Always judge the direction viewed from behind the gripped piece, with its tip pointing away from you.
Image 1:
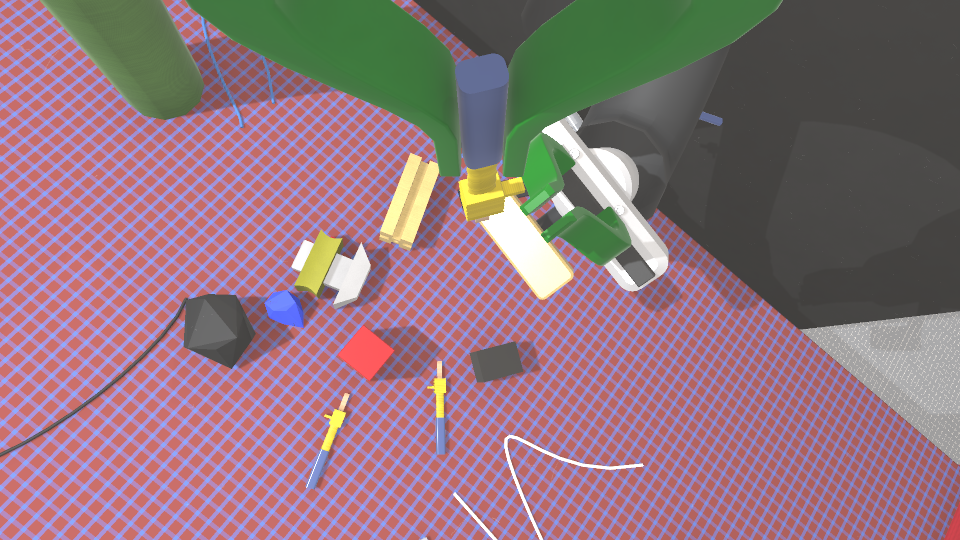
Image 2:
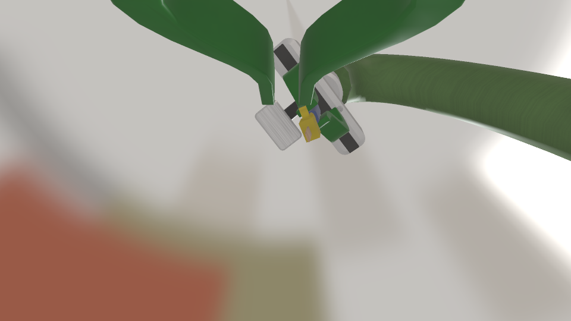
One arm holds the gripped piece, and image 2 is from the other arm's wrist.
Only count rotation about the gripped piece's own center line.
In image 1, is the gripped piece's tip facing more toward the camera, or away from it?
away

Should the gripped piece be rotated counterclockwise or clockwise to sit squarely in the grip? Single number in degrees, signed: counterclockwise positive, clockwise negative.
-15.2
